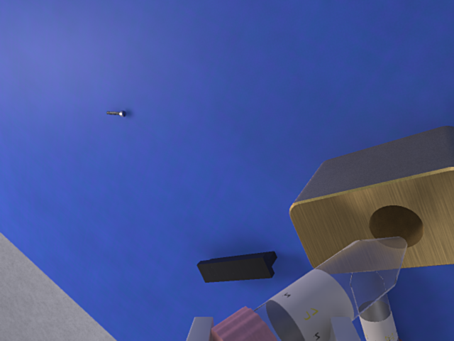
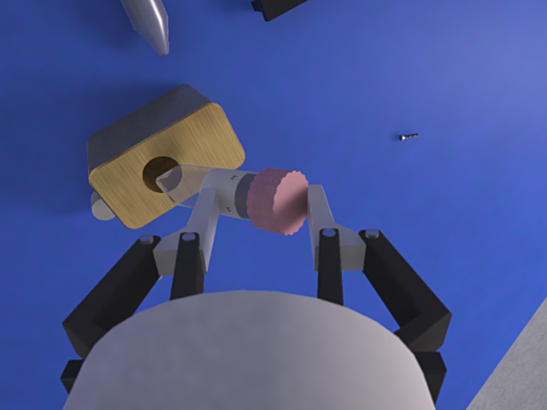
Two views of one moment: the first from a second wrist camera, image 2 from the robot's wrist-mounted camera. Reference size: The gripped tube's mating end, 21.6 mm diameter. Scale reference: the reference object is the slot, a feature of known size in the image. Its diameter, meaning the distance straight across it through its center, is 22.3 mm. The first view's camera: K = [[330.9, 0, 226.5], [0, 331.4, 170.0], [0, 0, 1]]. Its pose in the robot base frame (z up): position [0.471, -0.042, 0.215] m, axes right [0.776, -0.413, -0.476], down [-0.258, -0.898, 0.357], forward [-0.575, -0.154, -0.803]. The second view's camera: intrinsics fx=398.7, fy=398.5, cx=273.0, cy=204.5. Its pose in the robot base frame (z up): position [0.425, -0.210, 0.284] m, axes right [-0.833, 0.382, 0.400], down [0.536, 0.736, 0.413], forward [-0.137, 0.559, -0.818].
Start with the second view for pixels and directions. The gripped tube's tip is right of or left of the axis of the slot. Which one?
left
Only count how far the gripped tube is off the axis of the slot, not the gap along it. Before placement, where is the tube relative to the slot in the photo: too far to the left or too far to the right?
It's too far to the left.
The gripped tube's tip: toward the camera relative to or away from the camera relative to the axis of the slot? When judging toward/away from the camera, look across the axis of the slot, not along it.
toward
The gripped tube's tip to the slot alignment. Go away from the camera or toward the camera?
away
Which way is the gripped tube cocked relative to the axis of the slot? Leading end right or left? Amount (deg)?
left, 31°
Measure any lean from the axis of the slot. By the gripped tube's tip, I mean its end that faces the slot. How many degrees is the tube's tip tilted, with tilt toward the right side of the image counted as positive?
-31°
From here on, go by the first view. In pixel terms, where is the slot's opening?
[395, 227]
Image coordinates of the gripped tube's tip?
[401, 242]
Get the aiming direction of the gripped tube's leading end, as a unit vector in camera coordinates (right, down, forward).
[0.83, -0.37, 0.41]
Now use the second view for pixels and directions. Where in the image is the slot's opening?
[162, 174]
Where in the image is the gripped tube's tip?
[160, 181]
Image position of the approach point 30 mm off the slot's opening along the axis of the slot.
[172, 195]
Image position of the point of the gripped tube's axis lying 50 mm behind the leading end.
[226, 192]
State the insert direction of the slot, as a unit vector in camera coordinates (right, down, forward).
[-0.40, -0.41, 0.82]
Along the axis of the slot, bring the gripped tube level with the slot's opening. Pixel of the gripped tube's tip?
[157, 174]
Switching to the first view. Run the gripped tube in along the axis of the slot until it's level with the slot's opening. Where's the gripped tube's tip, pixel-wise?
[402, 230]
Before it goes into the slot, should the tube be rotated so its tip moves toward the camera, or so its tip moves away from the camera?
It should be rotated so its tip moves away from the camera.
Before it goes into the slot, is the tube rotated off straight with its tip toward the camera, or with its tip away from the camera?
It's rotated with its tip toward the camera.
